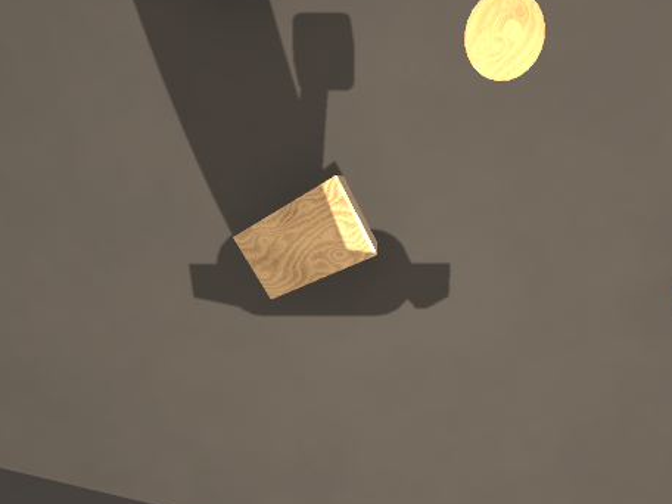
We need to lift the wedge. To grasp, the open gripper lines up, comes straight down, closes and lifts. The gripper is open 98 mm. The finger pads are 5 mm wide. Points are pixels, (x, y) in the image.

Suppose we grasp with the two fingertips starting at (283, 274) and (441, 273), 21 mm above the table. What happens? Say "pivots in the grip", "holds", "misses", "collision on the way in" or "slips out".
slips out
